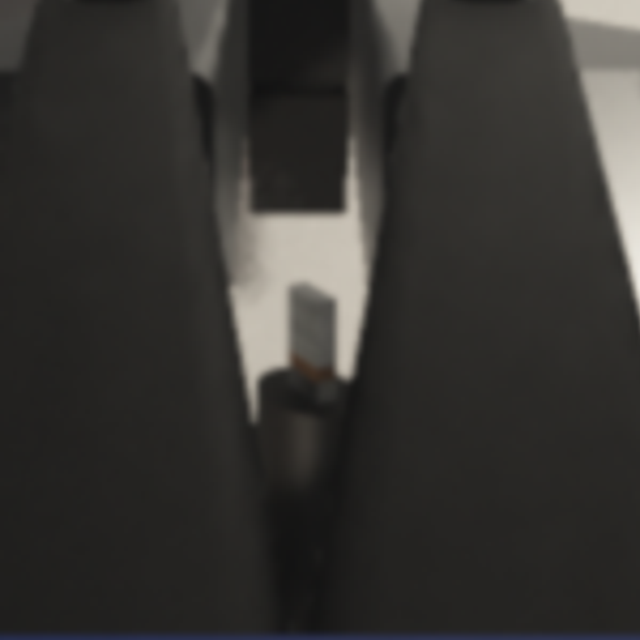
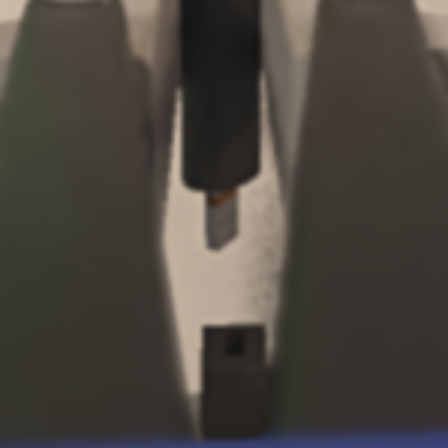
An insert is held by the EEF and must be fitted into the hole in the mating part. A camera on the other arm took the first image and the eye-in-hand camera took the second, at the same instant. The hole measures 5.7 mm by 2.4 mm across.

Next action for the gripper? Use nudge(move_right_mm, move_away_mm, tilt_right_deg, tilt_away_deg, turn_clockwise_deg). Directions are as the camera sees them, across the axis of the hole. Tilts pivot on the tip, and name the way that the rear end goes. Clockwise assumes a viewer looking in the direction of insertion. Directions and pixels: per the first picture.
nudge(-1.1, -5.0, 0, 3, -30)
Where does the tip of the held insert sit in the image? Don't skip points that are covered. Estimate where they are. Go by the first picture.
(312, 291)
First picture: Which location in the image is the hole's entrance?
(298, 193)
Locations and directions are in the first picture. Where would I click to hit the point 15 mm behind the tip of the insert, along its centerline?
(311, 467)
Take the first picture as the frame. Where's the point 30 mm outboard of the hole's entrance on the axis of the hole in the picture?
(298, 550)
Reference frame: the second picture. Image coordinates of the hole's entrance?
(234, 344)
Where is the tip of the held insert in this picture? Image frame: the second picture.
(222, 242)
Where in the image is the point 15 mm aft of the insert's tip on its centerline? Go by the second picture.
(221, 119)
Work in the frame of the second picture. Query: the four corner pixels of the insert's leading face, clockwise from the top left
(205, 249), (226, 232), (240, 235), (218, 252)
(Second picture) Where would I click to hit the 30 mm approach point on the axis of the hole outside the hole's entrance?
(230, 86)
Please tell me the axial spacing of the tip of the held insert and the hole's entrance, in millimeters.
10.1
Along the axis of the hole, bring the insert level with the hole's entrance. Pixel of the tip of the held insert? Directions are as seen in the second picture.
(224, 324)
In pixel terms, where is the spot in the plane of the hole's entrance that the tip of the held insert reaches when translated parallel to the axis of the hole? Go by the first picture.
(312, 173)
